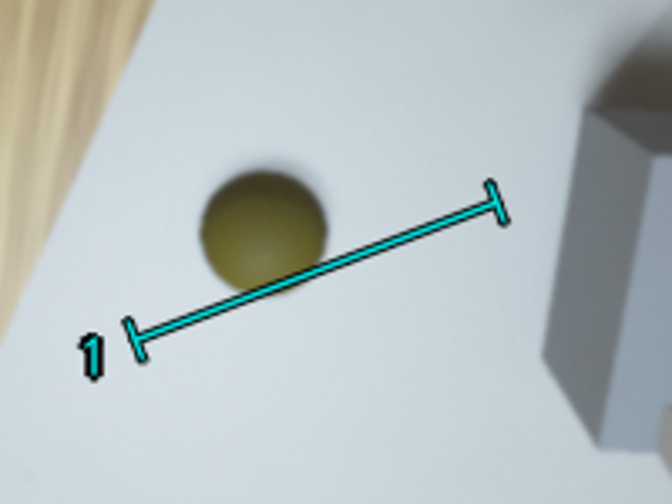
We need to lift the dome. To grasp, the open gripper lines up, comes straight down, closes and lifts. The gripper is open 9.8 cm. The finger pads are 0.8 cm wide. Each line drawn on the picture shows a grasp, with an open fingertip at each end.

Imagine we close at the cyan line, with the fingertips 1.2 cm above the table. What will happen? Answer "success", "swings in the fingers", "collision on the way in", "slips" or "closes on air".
slips
